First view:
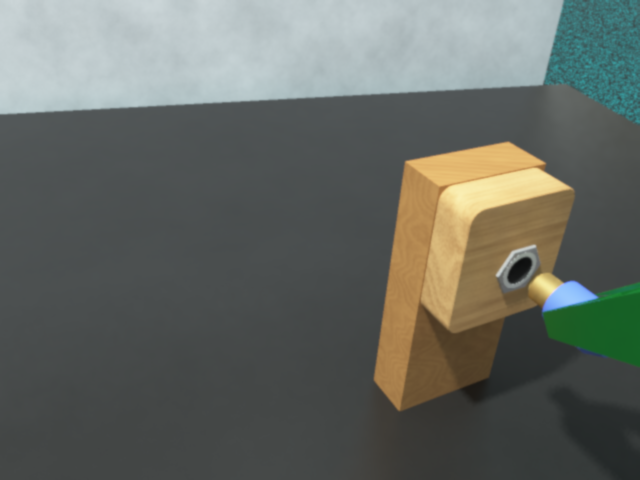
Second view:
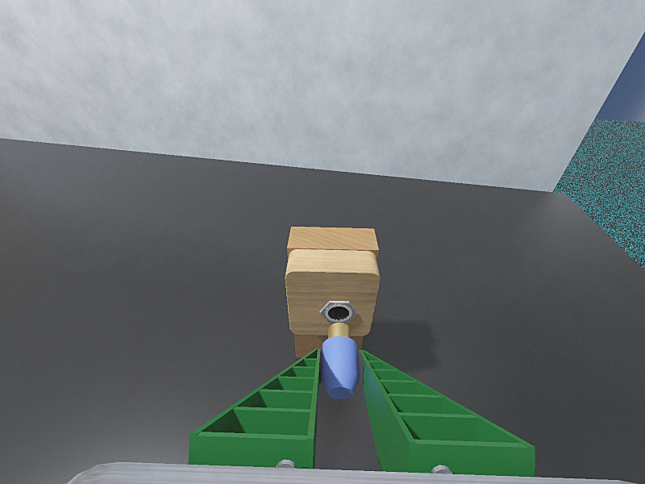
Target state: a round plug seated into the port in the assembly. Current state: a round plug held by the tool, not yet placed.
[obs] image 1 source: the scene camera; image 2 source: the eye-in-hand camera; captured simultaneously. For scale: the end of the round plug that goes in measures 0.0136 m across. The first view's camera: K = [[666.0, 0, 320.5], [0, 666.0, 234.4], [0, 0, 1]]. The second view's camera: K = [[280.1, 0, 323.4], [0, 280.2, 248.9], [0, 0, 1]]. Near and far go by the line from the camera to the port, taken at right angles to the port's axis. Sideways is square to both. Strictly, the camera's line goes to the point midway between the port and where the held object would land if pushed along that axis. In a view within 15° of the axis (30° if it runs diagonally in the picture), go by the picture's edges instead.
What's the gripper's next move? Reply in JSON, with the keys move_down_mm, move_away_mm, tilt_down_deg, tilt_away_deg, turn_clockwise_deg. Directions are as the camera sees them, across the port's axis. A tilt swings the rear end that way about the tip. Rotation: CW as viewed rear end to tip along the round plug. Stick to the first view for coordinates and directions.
{"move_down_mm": 0.1, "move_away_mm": -0.1, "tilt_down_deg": 0, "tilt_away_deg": 0, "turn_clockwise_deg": 0}
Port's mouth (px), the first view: [519, 270]
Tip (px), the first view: [537, 283]
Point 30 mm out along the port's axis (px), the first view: [571, 310]
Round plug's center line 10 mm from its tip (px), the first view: [554, 297]
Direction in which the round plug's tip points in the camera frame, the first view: [-0.47, -0.49, 0.73]
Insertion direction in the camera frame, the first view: [-0.47, -0.49, 0.73]
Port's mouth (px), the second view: [338, 313]
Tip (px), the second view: [339, 326]
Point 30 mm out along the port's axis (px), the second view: [339, 354]
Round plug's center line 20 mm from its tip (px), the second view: [339, 355]
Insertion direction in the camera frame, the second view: [0.02, -0.62, 0.78]
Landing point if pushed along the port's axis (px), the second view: [338, 313]
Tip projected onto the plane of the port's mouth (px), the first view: [520, 270]
